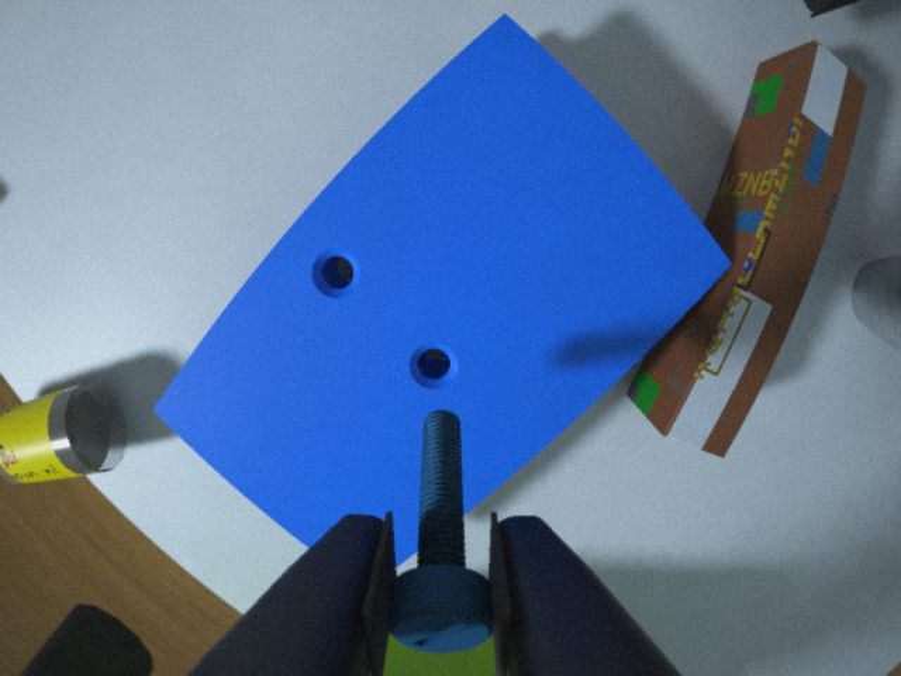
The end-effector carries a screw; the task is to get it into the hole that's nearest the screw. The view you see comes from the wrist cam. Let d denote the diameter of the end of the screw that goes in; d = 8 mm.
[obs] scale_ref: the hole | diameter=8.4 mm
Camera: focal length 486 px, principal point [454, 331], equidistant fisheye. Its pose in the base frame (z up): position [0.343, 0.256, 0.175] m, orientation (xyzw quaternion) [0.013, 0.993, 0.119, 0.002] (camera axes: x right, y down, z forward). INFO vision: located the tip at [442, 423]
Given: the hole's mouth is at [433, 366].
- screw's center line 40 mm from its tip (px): [441, 587]
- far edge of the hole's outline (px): [432, 382]
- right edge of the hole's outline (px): [450, 368]
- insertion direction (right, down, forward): [0.00, -0.24, 0.97]
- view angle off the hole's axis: 18 degrees
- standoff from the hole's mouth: 20.0 mm
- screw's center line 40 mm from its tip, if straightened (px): [435, 540]
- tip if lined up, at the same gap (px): [429, 395]
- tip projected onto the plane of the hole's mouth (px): [444, 390]
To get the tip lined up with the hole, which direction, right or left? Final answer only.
left
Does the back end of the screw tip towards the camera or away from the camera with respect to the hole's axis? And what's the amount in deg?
away, 16 degrees
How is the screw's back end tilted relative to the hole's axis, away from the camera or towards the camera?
away
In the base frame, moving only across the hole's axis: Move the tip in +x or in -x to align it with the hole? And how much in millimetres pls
+x, 2.4 mm
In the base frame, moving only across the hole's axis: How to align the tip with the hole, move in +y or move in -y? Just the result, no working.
-y
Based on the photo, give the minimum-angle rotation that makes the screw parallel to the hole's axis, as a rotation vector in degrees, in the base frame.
[16, 0, 0]
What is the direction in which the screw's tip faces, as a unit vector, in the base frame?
[0.01, -0.27, -0.96]
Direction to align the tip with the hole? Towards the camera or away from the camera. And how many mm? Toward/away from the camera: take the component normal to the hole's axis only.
towards, 6.0 mm
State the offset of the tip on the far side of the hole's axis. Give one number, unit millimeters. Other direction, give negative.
+6.0
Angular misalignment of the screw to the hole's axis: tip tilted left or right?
left
